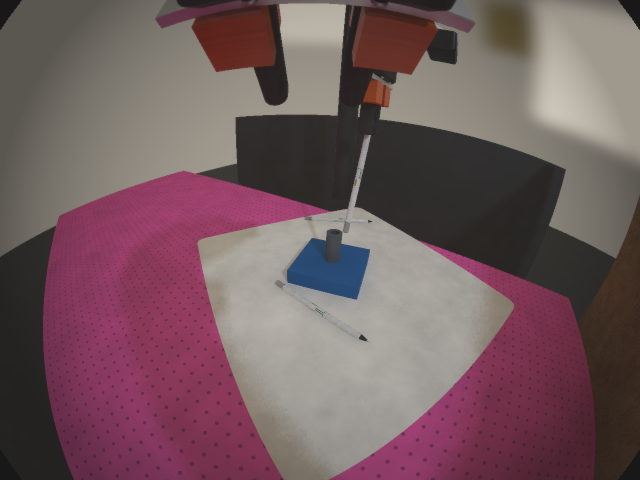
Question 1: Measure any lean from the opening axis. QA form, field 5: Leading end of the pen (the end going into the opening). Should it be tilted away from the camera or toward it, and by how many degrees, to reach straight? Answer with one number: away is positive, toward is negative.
14°
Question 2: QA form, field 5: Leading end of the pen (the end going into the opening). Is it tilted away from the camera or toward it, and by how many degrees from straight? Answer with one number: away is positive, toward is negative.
-14°
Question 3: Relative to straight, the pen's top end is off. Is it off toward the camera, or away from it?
away
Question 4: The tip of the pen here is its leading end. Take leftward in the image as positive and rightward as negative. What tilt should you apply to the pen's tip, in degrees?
-8°
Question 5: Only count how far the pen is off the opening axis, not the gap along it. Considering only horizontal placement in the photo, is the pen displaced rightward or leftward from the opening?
It's displaced rightward.
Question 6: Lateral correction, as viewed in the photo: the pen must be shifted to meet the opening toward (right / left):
Left
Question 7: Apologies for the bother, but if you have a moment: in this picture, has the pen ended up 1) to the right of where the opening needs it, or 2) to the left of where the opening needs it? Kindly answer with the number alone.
1
